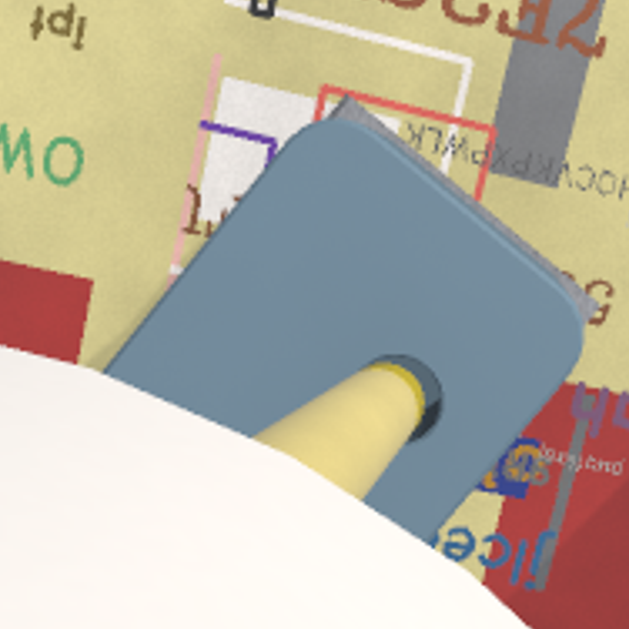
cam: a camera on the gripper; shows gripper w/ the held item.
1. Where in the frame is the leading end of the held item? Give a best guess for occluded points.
[384, 402]
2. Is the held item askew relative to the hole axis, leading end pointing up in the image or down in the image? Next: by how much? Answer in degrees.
down, 2.6 degrees
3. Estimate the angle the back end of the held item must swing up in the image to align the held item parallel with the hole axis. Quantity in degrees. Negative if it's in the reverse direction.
-2.6
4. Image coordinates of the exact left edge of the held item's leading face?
[351, 402]
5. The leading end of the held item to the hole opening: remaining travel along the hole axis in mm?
Unclear from nearly end-on: about 4 to 29 mm. A side view would settle it.
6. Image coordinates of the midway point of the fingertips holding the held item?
[226, 557]
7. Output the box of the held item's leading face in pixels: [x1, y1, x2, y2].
[351, 368, 418, 435]
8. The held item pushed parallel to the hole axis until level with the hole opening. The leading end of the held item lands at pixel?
[387, 396]
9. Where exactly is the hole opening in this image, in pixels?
[395, 401]
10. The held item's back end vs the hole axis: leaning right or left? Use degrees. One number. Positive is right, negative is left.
-1.8
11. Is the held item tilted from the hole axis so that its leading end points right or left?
right
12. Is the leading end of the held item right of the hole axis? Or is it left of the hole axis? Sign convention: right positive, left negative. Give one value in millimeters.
-1.3
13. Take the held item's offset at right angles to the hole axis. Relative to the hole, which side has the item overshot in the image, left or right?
Left
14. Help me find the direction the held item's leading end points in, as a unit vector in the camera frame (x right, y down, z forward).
[0.01, -0.08, 1.00]
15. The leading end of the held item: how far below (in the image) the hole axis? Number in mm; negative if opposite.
-0.9
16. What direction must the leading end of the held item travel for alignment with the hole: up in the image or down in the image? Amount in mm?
down, 0.9 mm
